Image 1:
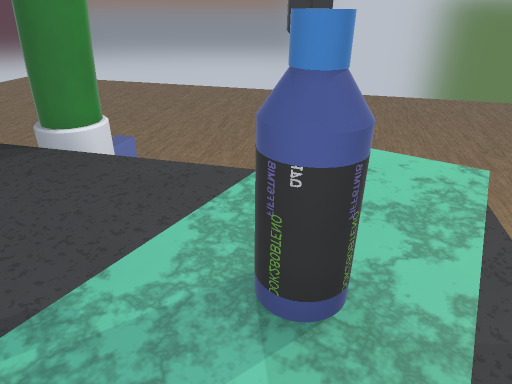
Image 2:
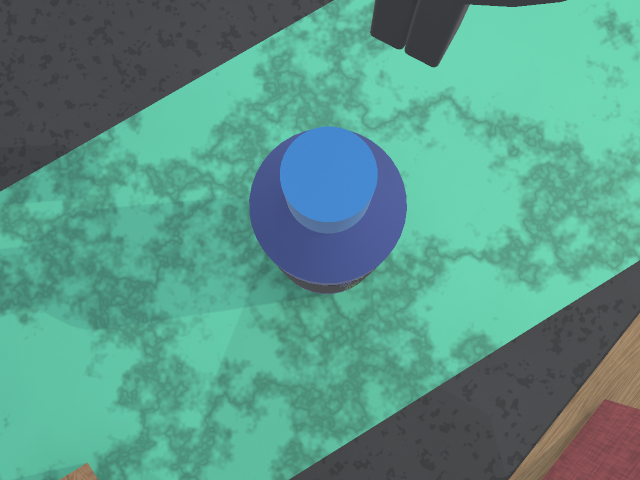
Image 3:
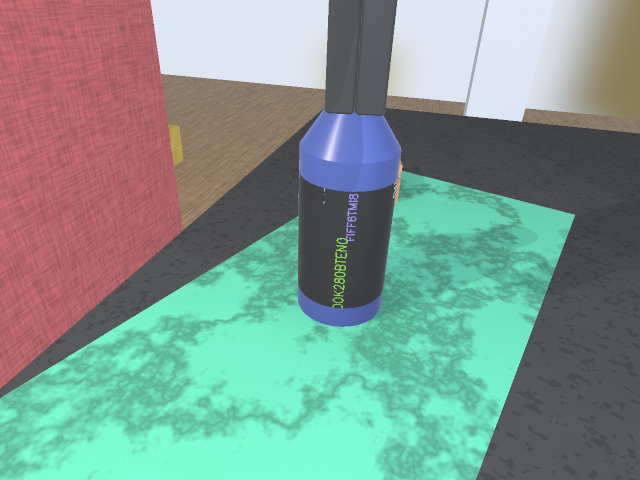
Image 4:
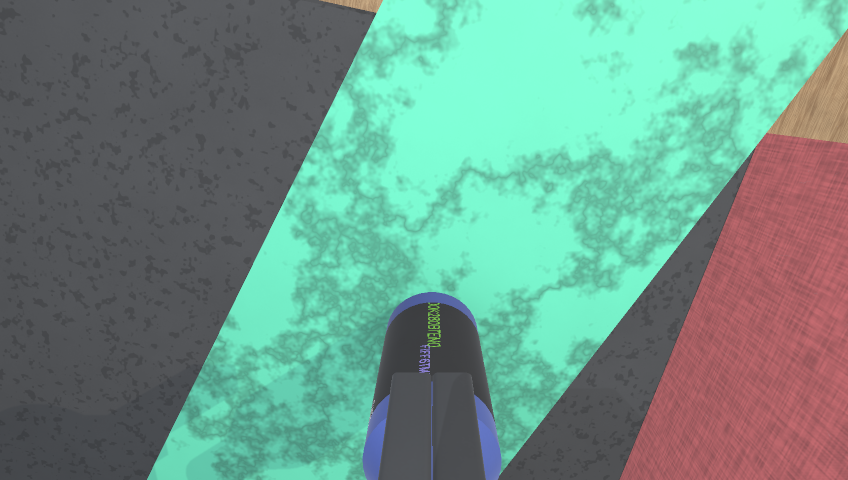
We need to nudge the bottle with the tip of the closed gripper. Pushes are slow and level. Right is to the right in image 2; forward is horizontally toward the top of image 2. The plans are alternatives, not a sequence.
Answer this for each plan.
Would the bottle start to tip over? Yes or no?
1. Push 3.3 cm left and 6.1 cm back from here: Yes
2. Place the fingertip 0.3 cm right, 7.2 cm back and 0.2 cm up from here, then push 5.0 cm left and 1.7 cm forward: Yes
